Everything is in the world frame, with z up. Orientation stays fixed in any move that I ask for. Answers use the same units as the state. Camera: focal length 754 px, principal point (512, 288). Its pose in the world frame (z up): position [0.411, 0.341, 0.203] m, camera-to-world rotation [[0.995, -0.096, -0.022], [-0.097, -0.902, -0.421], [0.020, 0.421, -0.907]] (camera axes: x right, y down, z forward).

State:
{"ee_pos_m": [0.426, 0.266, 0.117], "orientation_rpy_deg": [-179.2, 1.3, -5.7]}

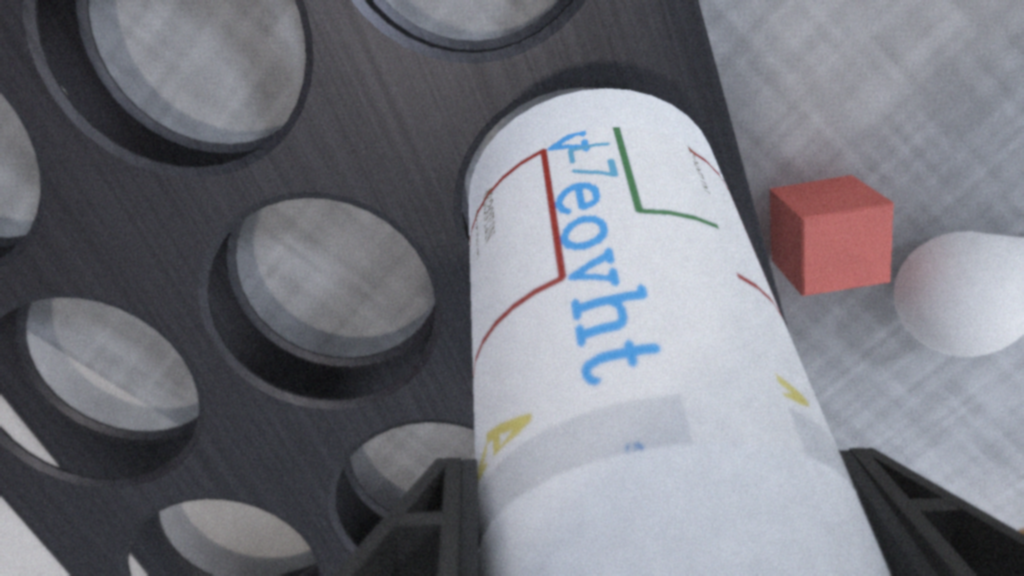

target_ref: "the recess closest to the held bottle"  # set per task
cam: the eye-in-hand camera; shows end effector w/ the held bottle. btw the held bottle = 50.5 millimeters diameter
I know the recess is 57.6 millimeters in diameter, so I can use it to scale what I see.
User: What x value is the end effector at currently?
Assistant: 0.426
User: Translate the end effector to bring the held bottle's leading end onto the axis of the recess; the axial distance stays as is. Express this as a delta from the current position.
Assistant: [0.000, -0.012, 0.000]
